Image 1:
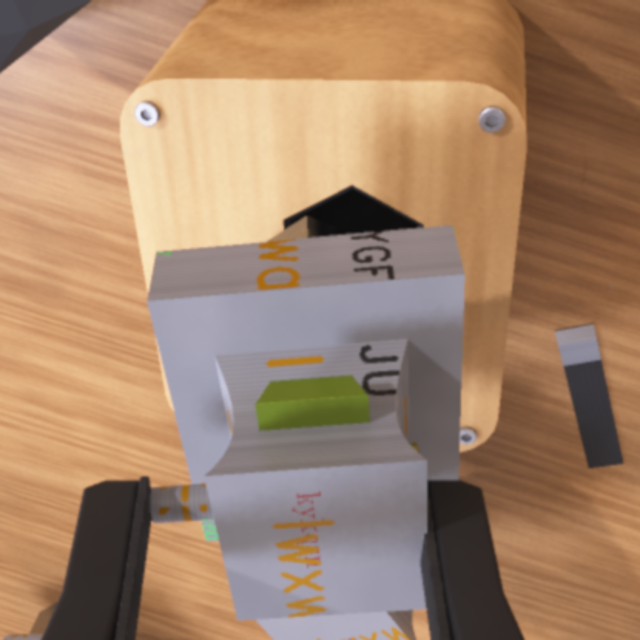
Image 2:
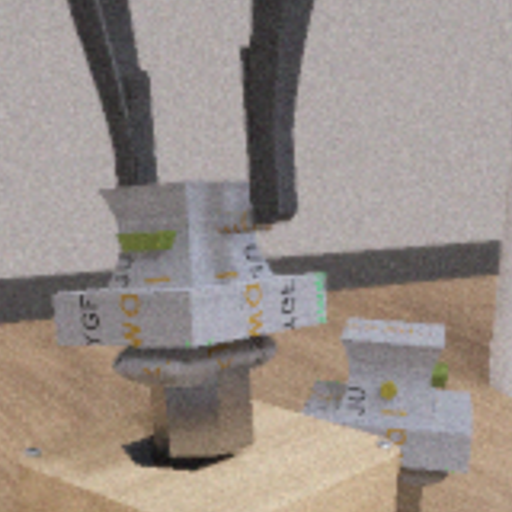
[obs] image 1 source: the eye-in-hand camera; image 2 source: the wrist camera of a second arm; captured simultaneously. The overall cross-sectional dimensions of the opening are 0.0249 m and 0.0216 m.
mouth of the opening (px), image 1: (353, 257)
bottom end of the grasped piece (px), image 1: (312, 272)
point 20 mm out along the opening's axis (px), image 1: (336, 324)
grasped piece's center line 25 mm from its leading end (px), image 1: (316, 367)
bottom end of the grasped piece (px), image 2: (204, 447)
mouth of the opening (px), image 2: (177, 451)
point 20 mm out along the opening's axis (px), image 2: (179, 368)
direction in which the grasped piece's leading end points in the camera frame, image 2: [0.06, 0.98, 0.16]
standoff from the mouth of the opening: 2 mm
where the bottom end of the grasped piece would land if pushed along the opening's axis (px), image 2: (204, 456)
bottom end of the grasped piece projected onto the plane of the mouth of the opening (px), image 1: (314, 265)
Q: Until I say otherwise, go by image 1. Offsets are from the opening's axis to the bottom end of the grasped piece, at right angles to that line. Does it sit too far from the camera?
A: Yes.
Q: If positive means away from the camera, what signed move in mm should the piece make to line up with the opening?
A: -4 mm
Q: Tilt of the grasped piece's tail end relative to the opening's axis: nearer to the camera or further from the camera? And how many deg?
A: 0°
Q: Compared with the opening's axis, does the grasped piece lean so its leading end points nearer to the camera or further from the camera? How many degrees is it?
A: 0°
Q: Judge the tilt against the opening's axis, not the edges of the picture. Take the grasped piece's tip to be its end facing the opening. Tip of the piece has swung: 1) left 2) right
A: 1
